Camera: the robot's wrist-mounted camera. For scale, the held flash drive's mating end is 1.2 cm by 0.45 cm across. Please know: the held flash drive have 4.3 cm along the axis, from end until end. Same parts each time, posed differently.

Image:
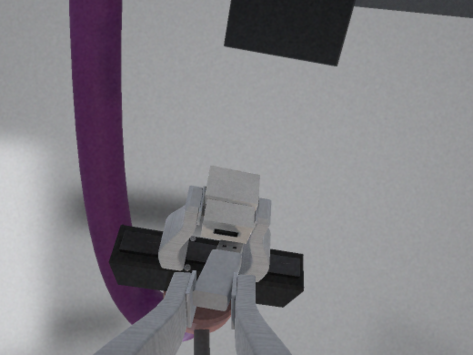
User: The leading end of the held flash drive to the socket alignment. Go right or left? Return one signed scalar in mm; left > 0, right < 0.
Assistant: 3.6
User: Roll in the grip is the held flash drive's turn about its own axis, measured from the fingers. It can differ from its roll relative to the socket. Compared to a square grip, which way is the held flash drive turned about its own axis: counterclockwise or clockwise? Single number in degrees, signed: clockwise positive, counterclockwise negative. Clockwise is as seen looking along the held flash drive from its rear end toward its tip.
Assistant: 3
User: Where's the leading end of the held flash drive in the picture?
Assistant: [231, 244]
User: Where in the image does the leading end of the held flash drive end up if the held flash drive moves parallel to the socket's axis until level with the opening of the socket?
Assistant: [232, 235]

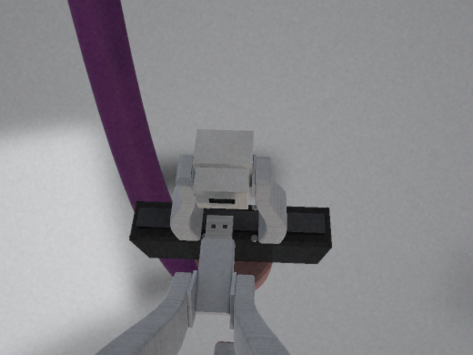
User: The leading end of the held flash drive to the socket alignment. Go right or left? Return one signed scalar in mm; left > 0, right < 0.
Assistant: 0.0
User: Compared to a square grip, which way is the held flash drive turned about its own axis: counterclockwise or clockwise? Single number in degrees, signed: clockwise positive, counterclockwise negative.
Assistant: 0
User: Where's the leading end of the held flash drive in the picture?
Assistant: [220, 217]
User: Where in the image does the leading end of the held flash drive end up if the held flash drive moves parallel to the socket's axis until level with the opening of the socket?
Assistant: [221, 201]

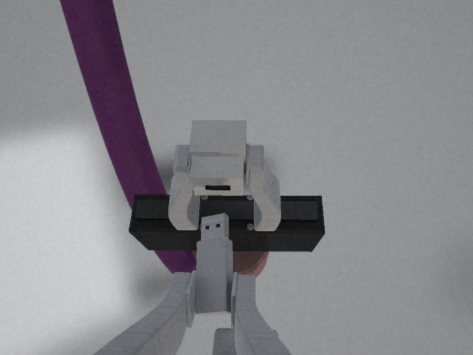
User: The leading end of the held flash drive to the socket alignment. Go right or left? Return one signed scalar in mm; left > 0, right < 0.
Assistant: -0.5
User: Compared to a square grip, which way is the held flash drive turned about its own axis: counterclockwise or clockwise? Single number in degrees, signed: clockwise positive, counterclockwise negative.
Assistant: -22
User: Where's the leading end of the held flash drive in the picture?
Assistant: [215, 216]
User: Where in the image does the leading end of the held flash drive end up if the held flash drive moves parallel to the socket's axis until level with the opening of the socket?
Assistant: [216, 183]

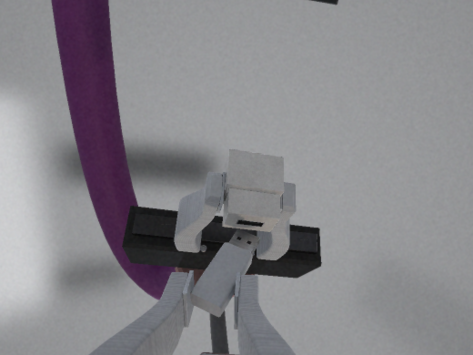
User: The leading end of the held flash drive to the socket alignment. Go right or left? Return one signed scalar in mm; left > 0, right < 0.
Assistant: -0.6
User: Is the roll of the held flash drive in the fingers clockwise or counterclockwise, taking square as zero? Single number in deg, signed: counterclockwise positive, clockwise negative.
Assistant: -5
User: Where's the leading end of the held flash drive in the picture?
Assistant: [248, 235]
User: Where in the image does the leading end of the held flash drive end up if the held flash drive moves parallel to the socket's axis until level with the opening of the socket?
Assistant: [248, 226]

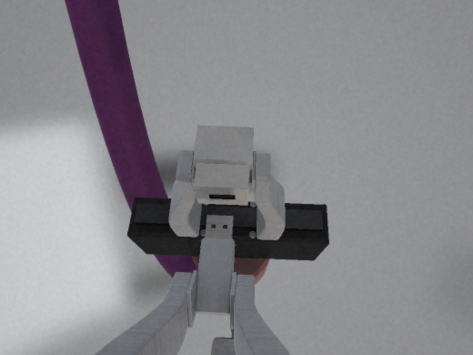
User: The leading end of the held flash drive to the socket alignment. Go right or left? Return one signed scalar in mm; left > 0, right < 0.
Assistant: 0.0
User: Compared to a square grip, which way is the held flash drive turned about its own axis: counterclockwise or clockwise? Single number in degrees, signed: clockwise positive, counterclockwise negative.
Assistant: 1
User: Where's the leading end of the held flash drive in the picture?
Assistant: [220, 217]
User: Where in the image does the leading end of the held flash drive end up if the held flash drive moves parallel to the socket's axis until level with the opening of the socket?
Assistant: [222, 196]
